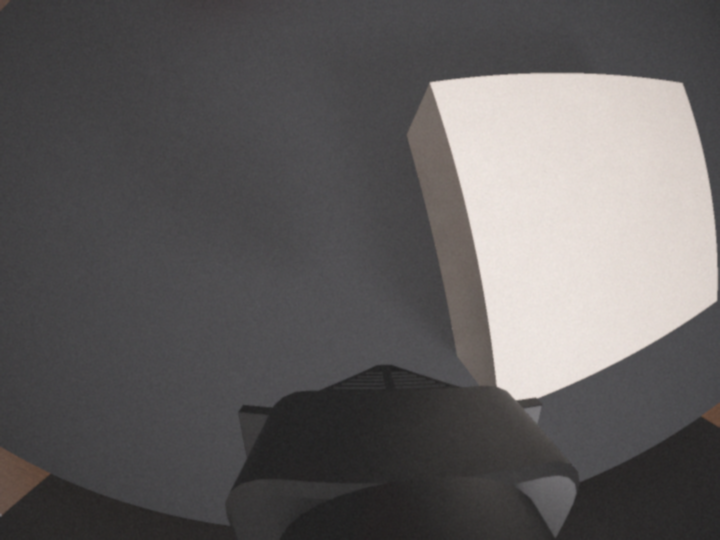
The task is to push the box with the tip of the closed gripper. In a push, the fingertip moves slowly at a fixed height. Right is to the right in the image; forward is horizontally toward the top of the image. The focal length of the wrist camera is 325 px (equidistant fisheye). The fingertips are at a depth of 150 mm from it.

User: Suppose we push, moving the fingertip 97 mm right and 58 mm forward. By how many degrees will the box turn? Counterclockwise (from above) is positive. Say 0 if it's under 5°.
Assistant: 0

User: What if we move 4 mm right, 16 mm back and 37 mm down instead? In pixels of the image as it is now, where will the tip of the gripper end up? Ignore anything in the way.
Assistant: [387, 370]

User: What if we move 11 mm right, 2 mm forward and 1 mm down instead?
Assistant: [407, 367]
